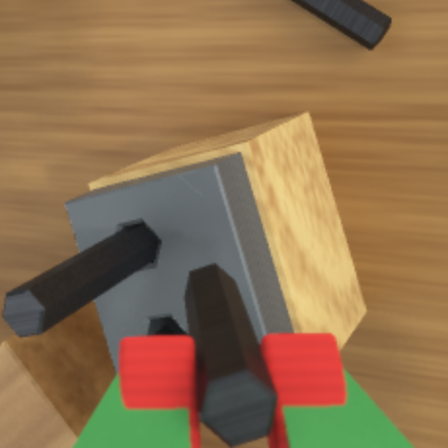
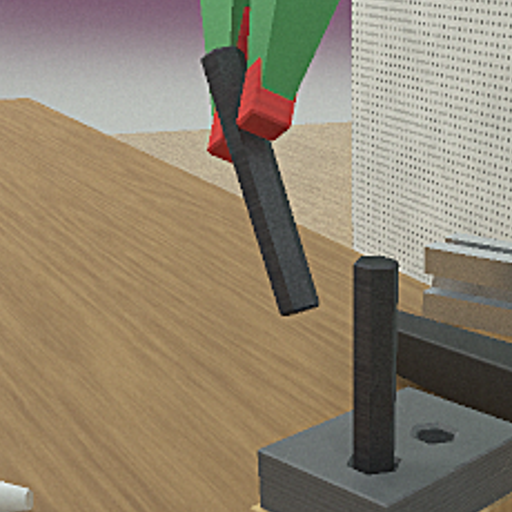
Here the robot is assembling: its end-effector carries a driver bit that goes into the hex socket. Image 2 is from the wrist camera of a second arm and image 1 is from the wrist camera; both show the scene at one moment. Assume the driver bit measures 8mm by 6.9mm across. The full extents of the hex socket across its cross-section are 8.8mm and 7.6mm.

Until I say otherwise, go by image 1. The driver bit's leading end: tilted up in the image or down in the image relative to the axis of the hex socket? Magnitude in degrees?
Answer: Down, 6 deg

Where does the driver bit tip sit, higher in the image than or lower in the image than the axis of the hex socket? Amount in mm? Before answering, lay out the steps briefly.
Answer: Leading end at [209, 288], hex socket at [164, 339]
Gap along the axis ≈ 22.1 mm
Pushed straight in, it lands at [258, 247]
Its miss has a component of 107.0 px up in the image
Scale that way ≈ 5.38 px/mm
Offset = 107.0 / 5.38 = 19.9 mm
=> Higher, 19.9 mm

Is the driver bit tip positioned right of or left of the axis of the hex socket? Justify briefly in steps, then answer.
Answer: Leading end at [209, 288], hex socket at [164, 339]
Gap along the axis ≈ 22.1 mm
Pushed straight in, it lands at [258, 247]
Its miss has a component of 93.6 px right
Scale that way ≈ 5.33 px/mm
Offset = 93.6 / 5.33 = 17.6 mm
=> Right
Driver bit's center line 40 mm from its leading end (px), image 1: [233, 385]
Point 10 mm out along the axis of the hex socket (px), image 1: [140, 360]
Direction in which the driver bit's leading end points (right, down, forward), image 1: [0.02, -0.08, 1.00]
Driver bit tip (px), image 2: [301, 311]
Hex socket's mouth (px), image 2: [434, 432]
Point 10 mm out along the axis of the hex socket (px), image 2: [436, 385]
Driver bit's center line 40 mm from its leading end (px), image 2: [233, 92]
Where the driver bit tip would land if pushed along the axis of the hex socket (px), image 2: [304, 419]

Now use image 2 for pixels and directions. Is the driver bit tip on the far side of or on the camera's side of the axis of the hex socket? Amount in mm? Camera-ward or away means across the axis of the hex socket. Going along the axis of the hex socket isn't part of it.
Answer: Far side, 5.5 mm

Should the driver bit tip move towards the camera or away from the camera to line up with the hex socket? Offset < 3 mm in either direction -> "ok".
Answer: Towards
